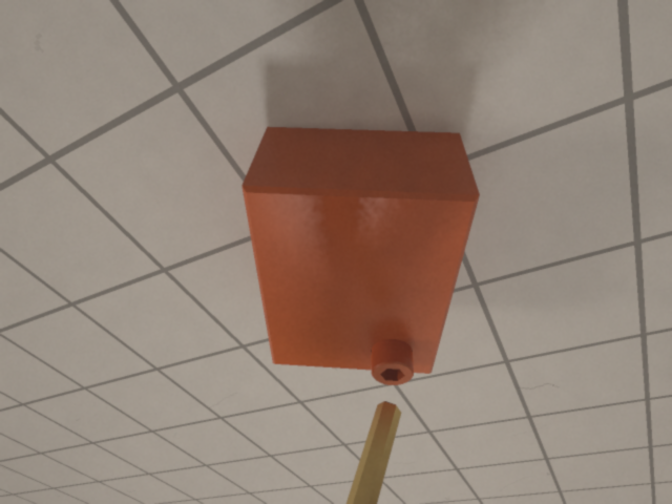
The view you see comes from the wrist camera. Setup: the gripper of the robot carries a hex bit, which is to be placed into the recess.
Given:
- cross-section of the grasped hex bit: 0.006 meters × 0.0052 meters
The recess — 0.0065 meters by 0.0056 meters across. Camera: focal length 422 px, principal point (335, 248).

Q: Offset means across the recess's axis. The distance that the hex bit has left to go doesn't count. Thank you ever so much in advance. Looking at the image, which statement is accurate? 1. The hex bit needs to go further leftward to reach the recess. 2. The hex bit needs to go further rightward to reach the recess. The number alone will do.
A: 2
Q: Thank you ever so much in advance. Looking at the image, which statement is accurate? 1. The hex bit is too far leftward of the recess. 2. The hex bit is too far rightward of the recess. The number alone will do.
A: 1
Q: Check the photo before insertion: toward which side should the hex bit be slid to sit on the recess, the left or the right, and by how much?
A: The right, 0.9 mm
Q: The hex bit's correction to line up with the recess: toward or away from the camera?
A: Away
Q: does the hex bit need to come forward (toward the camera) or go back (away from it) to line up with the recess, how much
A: back, 1.0 mm
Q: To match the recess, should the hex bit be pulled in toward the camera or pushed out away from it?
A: Pushed out
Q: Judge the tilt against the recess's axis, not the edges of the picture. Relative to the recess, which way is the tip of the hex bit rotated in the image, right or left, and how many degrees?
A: Right, 16.6 degrees
